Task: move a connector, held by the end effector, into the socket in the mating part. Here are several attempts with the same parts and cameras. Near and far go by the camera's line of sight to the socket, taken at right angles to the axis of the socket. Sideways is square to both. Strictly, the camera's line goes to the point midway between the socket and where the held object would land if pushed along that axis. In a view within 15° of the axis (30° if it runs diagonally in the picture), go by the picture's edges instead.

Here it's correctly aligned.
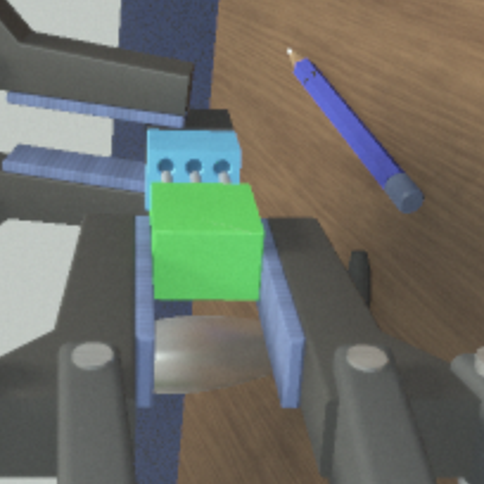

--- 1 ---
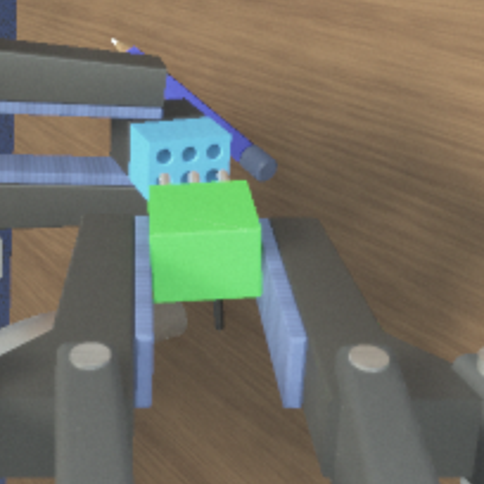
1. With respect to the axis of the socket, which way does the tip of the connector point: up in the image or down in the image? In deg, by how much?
13° up
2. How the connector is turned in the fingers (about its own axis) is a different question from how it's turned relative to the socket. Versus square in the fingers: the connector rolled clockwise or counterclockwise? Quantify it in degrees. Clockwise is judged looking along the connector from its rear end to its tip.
5° counterclockwise
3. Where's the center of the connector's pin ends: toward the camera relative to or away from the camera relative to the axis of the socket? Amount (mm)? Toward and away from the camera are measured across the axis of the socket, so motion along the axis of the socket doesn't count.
3.3 mm toward
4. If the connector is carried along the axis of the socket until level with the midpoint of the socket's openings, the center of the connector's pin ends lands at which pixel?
[170, 165]

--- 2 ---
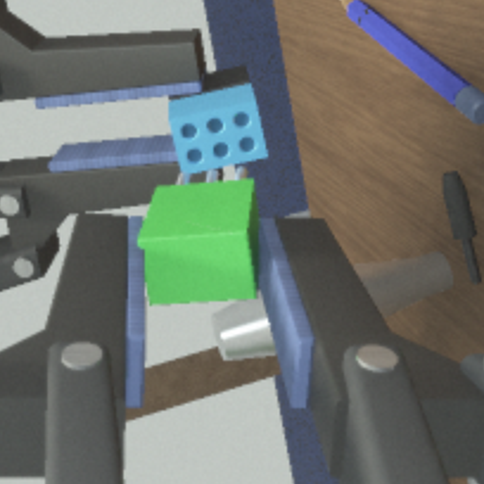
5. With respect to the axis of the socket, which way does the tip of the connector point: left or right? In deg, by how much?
8° right
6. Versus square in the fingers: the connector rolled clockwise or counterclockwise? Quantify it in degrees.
11° counterclockwise
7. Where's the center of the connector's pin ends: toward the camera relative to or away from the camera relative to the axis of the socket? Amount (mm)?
4.2 mm away
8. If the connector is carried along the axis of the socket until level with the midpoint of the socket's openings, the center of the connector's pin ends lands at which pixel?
[212, 160]

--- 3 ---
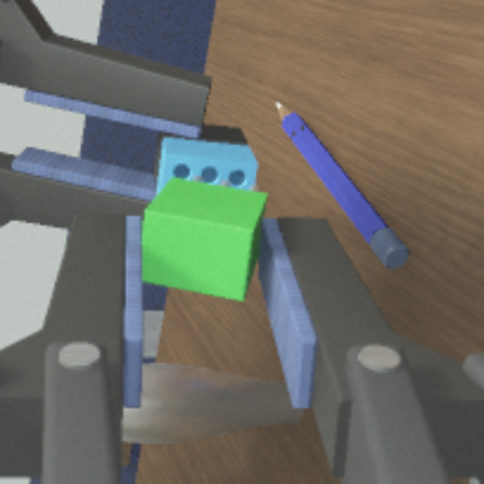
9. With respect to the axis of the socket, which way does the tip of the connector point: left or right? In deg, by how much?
14° right
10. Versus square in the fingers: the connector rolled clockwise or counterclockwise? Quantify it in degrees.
5° clockwise
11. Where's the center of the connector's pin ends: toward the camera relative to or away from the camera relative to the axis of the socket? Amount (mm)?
1.4 mm away
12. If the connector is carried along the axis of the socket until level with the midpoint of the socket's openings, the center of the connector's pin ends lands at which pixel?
[222, 192]

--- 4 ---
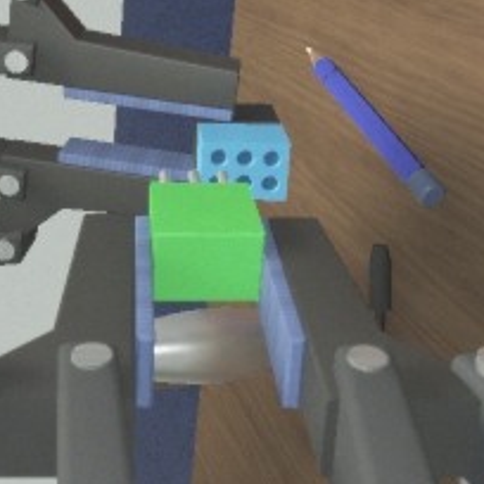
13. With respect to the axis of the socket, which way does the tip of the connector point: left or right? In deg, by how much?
1° left
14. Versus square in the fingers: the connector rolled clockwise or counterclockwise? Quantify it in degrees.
0°
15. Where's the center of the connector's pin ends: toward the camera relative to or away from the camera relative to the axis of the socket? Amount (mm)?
4.2 mm toward
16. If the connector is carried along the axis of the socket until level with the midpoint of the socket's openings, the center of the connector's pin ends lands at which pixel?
[189, 162]

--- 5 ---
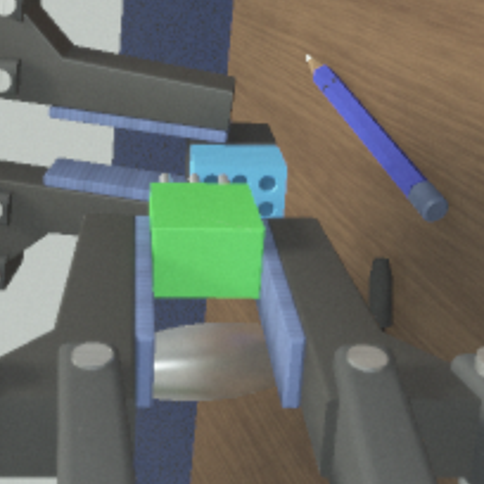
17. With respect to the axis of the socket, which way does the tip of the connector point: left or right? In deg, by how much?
1° left
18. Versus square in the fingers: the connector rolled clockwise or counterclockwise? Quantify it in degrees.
0°
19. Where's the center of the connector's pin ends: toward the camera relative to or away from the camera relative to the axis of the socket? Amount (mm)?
3.9 mm toward
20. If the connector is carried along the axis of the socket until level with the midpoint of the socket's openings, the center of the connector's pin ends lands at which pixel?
[193, 186]

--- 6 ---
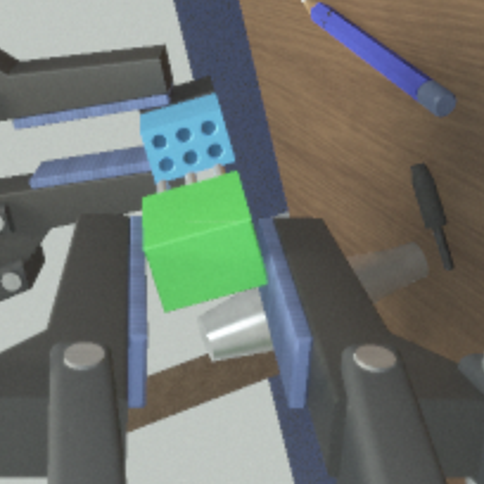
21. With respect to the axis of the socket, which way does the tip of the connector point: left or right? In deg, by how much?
0°
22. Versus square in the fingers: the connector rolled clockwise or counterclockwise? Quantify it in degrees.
18° counterclockwise
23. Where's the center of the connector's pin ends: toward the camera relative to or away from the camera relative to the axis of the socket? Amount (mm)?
0.4 mm toward
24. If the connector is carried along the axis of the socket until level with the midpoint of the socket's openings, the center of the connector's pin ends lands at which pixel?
[187, 145]

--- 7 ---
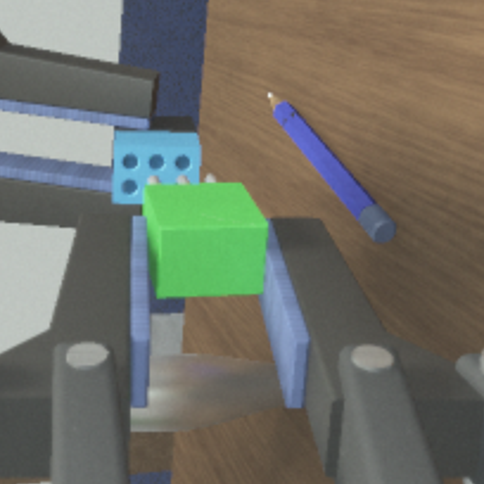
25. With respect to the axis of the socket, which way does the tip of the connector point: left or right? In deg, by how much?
6° left
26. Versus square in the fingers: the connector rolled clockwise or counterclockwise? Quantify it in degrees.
0°
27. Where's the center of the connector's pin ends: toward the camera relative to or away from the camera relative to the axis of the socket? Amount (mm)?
1.0 mm toward
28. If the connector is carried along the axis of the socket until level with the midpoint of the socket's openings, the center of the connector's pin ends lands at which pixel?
[177, 167]
